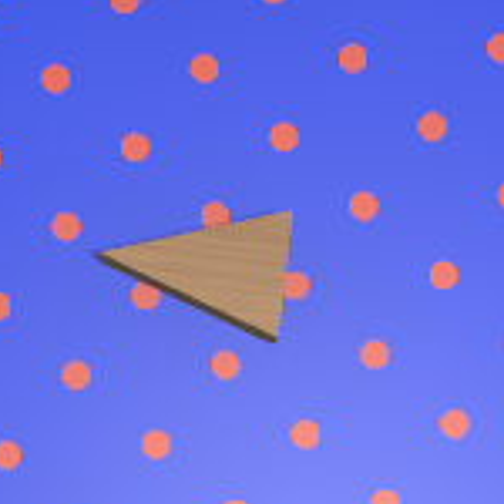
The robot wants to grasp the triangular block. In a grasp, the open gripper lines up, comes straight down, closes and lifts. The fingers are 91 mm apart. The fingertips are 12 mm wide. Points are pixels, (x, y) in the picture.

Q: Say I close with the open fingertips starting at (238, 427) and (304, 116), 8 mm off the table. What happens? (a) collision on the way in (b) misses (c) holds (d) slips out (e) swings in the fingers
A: c
